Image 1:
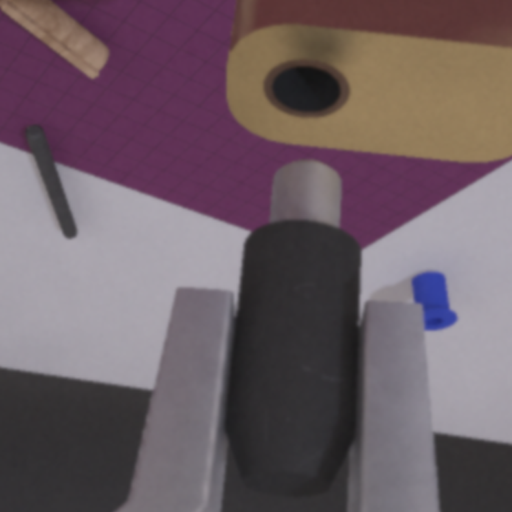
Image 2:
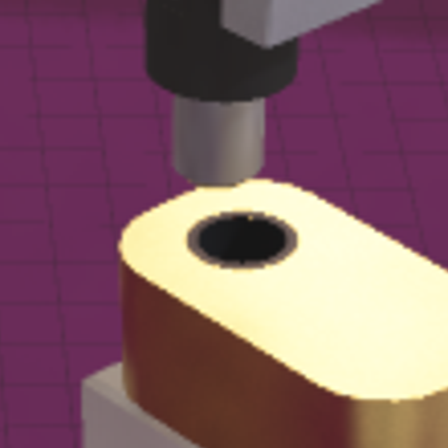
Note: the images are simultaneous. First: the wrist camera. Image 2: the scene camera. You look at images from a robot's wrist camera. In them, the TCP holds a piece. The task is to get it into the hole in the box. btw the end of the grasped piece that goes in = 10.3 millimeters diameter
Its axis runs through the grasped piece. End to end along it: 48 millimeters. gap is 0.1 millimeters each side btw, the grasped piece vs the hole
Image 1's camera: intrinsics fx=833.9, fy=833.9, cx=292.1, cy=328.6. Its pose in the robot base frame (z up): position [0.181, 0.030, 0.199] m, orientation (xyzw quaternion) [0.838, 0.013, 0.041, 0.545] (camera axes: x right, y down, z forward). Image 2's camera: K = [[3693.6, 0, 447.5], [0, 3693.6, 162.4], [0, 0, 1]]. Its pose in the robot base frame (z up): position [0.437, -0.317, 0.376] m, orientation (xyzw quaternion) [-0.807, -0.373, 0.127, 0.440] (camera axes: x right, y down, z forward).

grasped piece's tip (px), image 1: [307, 174]
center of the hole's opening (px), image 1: [306, 89]
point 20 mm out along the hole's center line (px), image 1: [296, 200]
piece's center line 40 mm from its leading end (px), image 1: [290, 421]
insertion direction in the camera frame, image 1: [0.08, -0.91, 0.41]
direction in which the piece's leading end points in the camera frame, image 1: [0.07, -0.89, 0.44]
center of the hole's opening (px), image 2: [242, 240]
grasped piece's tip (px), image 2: [216, 174]
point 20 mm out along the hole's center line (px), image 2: [242, 91]
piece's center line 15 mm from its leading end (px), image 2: [221, 58]
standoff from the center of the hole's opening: 11.7 mm
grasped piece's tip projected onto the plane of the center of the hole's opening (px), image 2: [216, 260]
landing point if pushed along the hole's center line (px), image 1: [313, 113]

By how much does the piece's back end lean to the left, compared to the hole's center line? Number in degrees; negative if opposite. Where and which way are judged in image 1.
-0.6

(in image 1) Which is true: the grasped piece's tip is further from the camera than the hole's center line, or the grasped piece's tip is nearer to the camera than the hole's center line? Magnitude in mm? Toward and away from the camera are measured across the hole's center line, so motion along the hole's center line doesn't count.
further, 5.3 mm

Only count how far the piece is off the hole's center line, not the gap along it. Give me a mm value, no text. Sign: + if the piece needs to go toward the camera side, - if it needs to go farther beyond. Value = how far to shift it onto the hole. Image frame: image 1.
5.3

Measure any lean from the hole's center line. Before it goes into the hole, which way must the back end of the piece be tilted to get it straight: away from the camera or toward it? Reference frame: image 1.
The back end must be tilted 2.0° away from the camera.

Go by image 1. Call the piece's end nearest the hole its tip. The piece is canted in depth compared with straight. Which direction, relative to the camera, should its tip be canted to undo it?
Toward the camera

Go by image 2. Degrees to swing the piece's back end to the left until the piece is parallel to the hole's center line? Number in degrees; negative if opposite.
1.9

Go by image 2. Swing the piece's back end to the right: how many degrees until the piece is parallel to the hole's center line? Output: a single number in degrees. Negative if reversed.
-1.9

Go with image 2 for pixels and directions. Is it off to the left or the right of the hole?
left

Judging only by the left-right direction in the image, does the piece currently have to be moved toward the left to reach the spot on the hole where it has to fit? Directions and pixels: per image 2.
No
